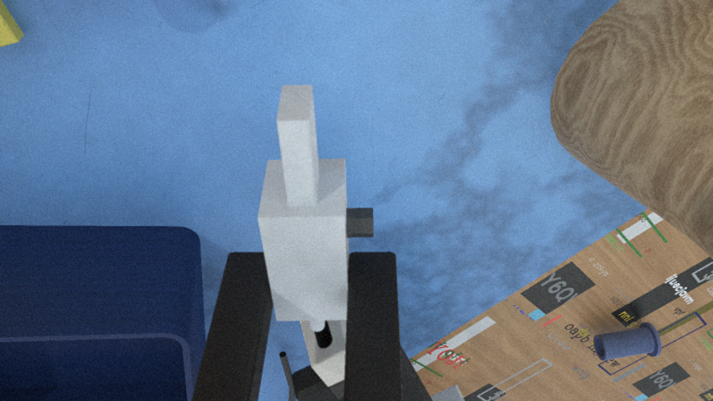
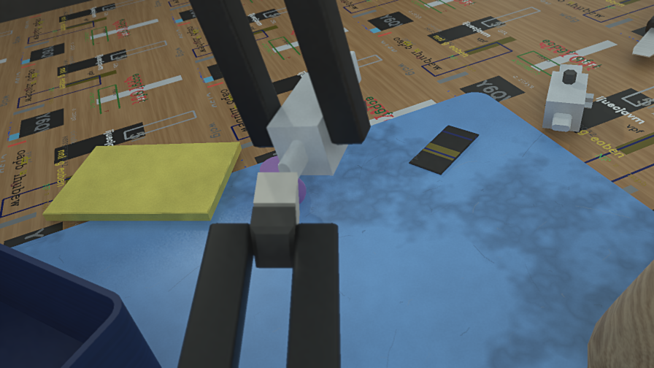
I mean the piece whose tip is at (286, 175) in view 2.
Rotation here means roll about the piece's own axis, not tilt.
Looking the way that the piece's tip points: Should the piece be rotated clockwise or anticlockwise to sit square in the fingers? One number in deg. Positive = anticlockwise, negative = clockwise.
-1
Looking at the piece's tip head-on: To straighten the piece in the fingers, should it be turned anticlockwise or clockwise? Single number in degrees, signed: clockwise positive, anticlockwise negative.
-1
